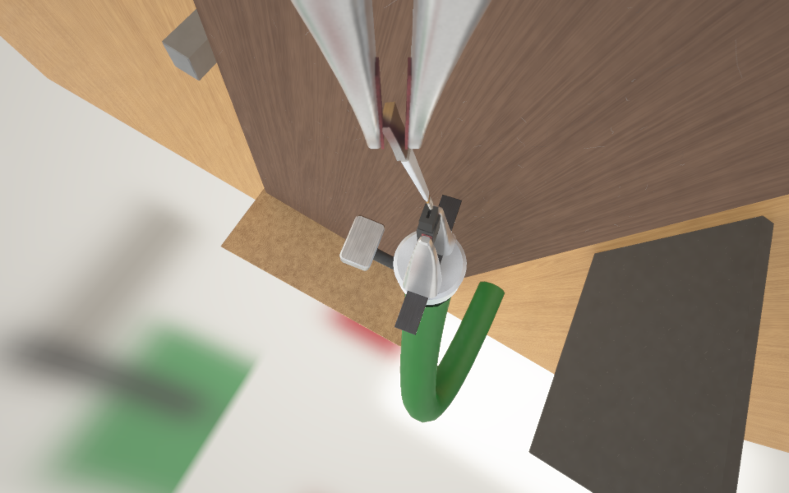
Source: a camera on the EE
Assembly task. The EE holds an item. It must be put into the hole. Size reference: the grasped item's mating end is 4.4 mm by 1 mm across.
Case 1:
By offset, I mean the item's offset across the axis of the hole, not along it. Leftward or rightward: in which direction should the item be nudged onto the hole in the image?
Leftward
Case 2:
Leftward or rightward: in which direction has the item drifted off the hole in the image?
Rightward
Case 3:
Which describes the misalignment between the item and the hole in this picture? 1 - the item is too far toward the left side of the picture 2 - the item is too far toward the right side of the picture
2
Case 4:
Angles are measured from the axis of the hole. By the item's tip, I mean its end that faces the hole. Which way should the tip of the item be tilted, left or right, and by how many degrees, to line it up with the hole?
Left, 14 degrees
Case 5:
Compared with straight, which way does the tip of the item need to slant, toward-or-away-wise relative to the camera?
Away from the camera
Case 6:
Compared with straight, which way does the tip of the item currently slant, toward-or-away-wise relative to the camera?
Toward the camera
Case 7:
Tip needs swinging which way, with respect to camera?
Away from the camera.
